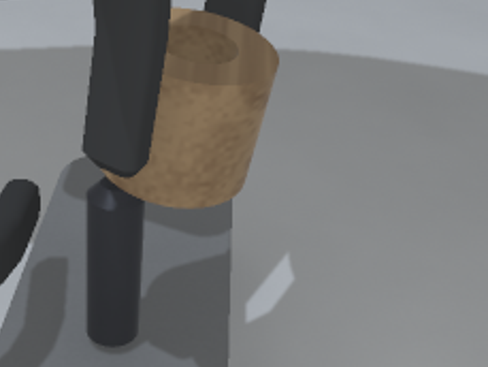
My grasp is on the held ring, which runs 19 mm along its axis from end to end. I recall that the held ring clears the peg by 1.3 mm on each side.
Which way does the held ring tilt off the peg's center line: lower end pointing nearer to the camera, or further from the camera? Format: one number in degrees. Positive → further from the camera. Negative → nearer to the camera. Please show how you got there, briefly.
If it were straight, the held ring would be seen about 60° from end-on
It's seen about 57° from end-on
Its top leans 60 - 57 = 3° nearer to the camera, so its lower end points further from the camera
Answer: 3

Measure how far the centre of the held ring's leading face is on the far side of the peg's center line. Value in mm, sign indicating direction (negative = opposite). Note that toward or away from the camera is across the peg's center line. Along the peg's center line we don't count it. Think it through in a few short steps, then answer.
Lower end at (171, 162), peg at (116, 182)
Gap along the axis ≈ 2.5 mm
Pushed straight on, it lands at (170, 177)
Its miss has a component of 7.1 px further from the camera
Scale that way ≈ 3.62 px/mm
Offset = 7.1 / 3.62 = 2.0 mm
Answer: 2.0

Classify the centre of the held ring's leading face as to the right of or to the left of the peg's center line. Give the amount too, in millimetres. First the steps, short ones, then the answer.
Lower end at (171, 162), peg at (116, 182)
Gap along the axis ≈ 2.5 mm
Pushed straight on, it lands at (170, 177)
Its miss has a component of 53.8 px to the right
Scale that way ≈ 6.93 px/mm
Offset = 53.8 / 6.93 = 7.8 mm
Answer: Right, 7.8 mm

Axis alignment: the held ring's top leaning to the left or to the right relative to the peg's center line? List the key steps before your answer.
Lower end at (171, 162)
10 mm back along its center line: (184, 102)
If it were straight, that would be at (175, 99)
The difference has a component of 8.5 px to the right
At about 7.31 px/mm, that's 8.5 / 7.31 = 1.2 mm
Its top leans asin(1.2 / 10) = 7° that way, so its lower end points to the left
Answer: Right

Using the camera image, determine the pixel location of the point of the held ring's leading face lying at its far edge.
(171, 123)

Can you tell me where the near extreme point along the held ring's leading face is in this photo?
(170, 208)

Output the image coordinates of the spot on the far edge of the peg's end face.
(117, 174)

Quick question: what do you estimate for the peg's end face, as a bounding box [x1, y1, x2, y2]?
[100, 174, 132, 190]

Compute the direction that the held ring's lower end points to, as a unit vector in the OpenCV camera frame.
[-0.16, 0.79, 0.59]
